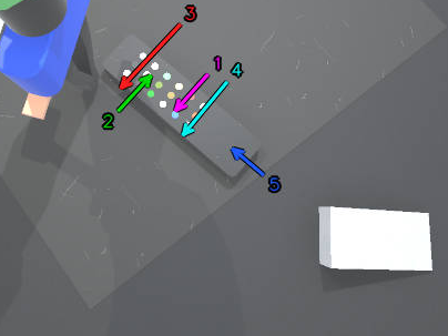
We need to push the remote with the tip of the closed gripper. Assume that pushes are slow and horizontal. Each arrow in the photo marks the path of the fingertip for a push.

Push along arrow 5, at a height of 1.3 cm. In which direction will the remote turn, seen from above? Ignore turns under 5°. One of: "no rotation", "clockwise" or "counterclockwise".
no rotation
